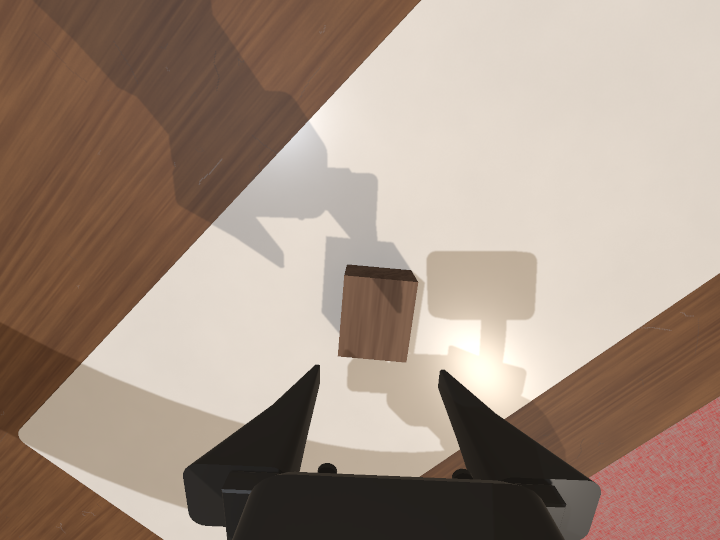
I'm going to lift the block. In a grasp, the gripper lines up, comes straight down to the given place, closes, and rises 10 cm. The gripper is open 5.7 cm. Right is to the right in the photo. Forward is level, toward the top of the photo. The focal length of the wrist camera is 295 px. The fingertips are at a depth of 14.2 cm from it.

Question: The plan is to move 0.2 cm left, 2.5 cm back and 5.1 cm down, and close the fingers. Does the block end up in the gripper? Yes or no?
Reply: No

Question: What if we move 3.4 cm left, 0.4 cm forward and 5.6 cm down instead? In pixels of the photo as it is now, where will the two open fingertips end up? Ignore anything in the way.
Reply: [281, 317] and [367, 320]

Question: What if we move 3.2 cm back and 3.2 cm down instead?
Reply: [329, 387] and [422, 391]
